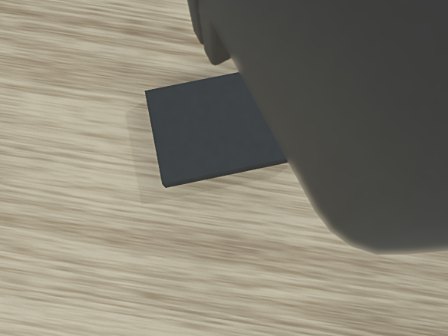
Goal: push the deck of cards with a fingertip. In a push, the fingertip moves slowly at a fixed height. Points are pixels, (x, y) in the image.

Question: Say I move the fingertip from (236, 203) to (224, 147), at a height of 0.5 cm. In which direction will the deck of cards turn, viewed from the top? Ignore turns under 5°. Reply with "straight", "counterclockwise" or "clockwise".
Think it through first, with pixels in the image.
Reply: In the image, it goes mostly up.
The center of mass is at (221, 126).
The push's line passes through the center of mass.
Pushing up, through the center of mass, slides it with almost no turn.
Answer: straight
